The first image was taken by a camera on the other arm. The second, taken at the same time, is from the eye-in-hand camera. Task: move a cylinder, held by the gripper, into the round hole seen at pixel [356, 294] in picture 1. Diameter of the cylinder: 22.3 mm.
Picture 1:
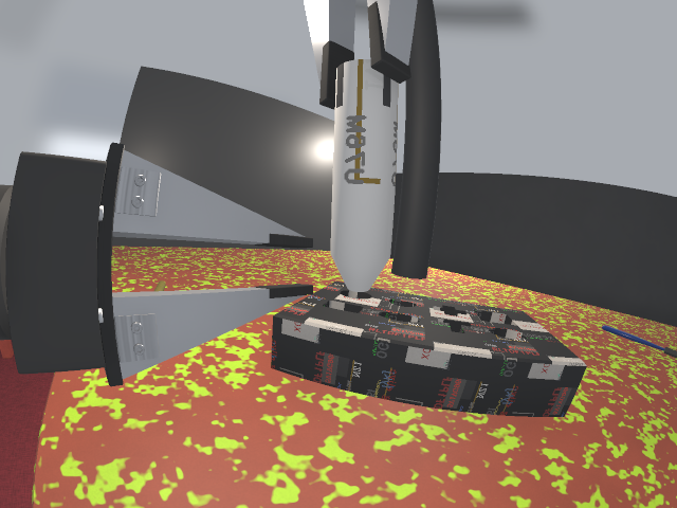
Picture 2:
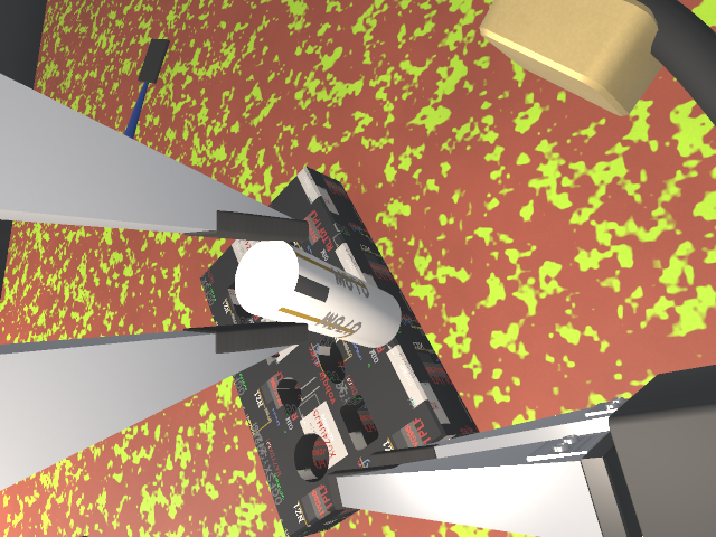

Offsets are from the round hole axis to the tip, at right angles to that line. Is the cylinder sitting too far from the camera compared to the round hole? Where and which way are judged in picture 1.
No
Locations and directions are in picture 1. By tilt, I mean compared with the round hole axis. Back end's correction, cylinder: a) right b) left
a
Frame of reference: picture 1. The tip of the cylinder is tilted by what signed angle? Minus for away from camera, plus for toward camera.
-8.9°
